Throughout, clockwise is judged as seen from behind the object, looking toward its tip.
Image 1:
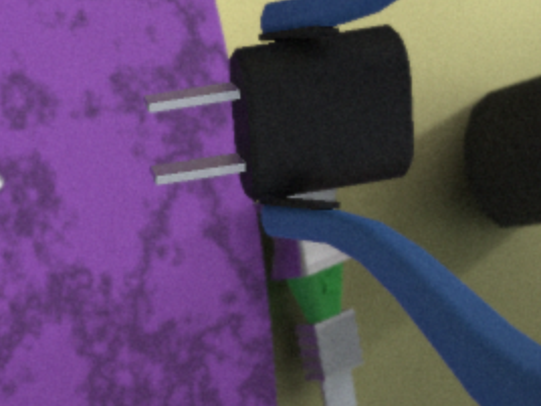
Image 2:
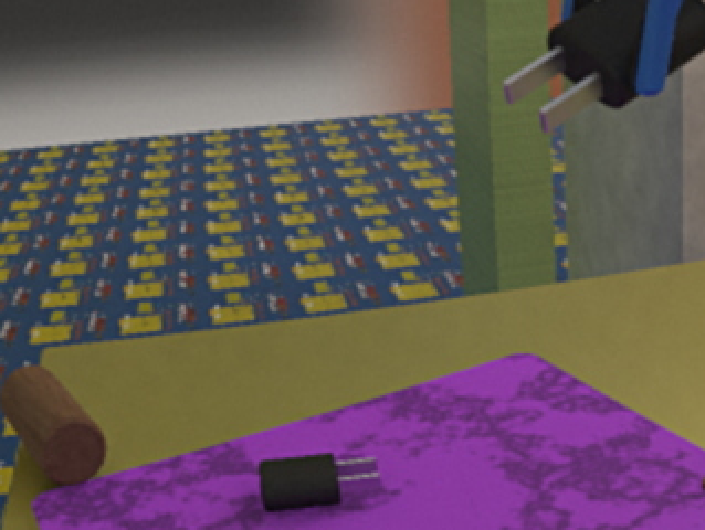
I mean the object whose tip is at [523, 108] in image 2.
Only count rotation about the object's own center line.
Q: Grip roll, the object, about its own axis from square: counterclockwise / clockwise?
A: Counterclockwise
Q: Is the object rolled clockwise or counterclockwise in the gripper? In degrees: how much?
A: 15° counterclockwise
